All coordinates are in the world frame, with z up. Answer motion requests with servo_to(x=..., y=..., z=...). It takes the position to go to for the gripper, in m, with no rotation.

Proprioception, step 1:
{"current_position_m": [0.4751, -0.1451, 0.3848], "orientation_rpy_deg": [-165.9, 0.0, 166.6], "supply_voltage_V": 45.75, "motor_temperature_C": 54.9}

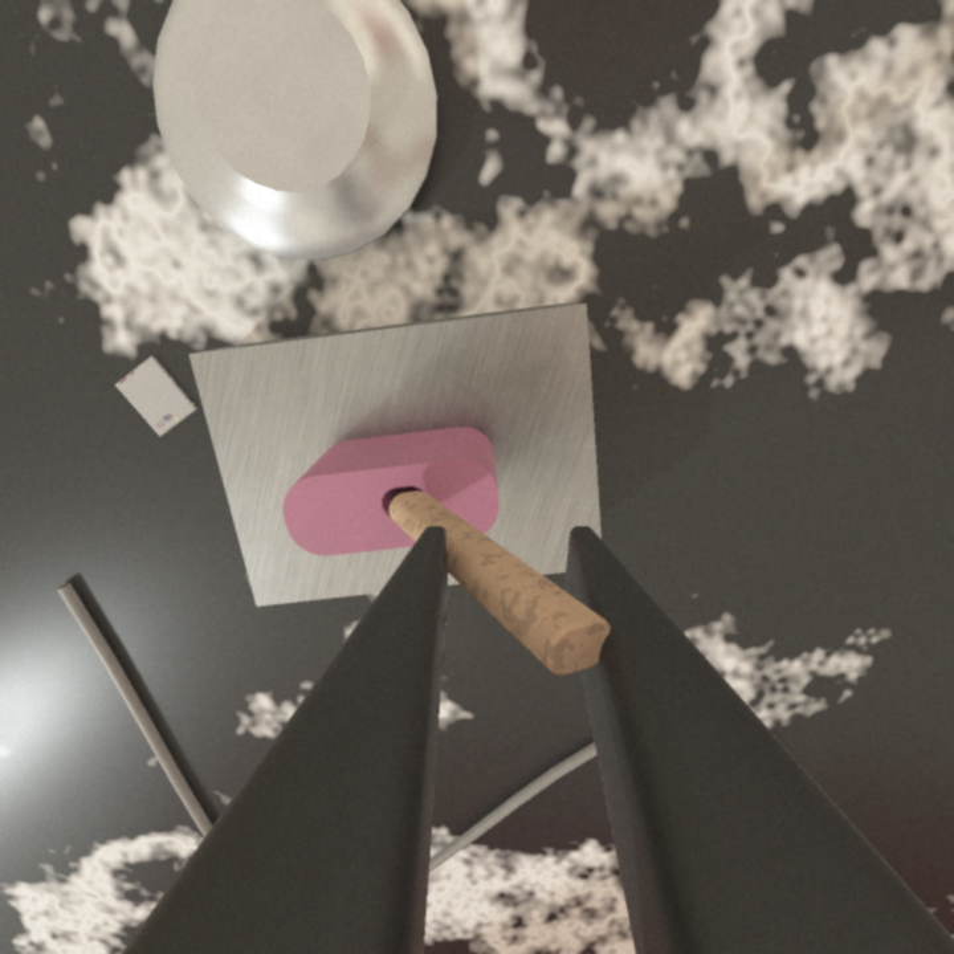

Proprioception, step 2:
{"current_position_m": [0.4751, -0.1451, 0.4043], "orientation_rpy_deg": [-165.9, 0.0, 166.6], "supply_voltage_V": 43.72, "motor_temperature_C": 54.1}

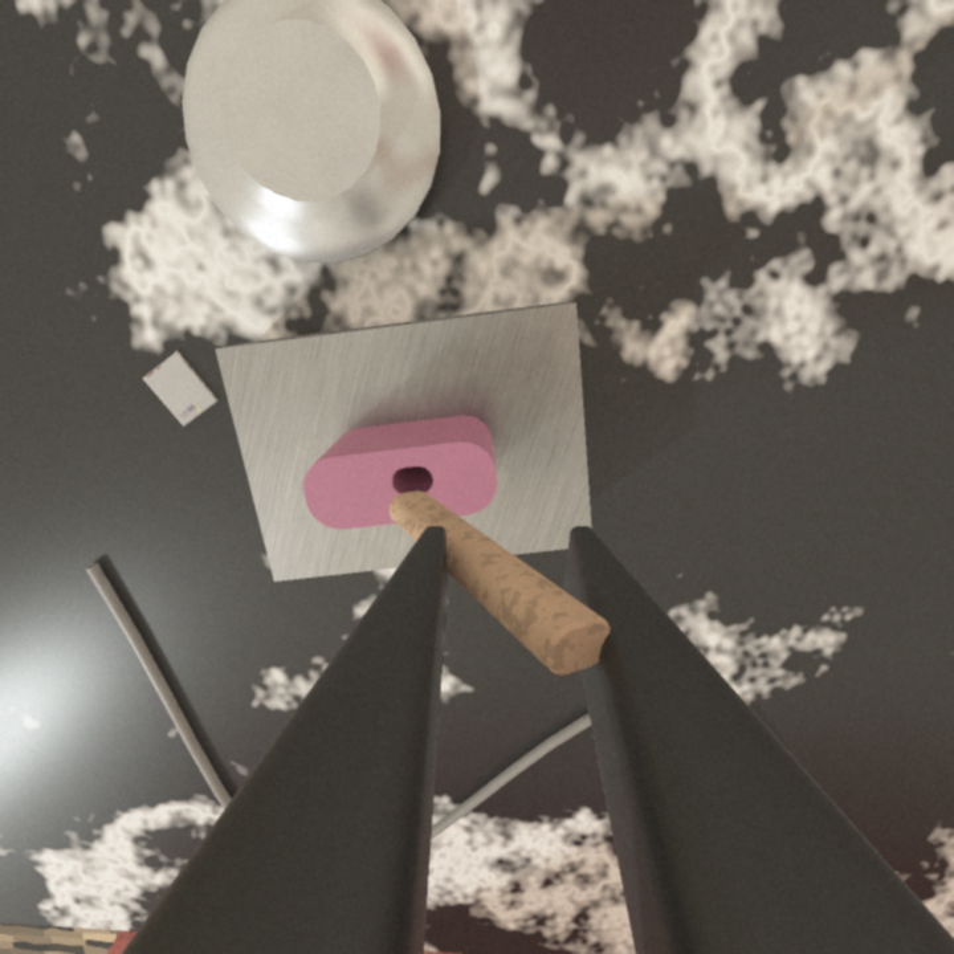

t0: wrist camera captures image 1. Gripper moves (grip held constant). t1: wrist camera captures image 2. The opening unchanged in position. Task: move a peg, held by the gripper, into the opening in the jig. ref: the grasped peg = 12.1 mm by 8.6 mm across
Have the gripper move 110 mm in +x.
servo_to(x=0.5851, y=-0.1451, z=0.4043)
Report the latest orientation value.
[-165.9, 0.0, 166.6]
